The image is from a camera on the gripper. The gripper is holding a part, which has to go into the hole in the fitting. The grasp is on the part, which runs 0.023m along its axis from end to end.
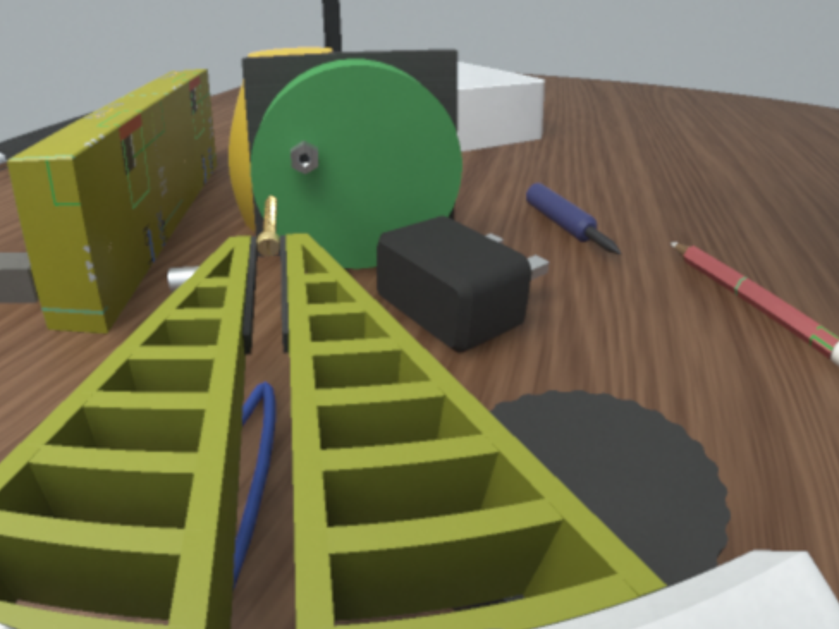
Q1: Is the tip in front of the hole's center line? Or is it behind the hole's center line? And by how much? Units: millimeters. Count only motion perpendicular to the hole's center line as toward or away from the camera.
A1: 1.2 mm behind

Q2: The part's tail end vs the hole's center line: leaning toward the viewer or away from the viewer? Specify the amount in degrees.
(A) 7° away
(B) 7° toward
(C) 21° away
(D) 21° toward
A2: A

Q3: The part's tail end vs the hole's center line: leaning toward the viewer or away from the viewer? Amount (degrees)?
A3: 7° away

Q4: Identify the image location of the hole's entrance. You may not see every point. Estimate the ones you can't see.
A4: [304, 159]

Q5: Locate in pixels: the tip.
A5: [271, 201]

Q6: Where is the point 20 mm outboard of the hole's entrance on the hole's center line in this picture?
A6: [303, 178]

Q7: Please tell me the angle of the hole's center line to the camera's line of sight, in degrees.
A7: 17

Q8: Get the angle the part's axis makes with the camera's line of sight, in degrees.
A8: 29

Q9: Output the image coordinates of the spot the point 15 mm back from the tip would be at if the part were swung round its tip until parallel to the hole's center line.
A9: [266, 223]

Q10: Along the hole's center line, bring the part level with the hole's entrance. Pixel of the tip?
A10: [280, 159]
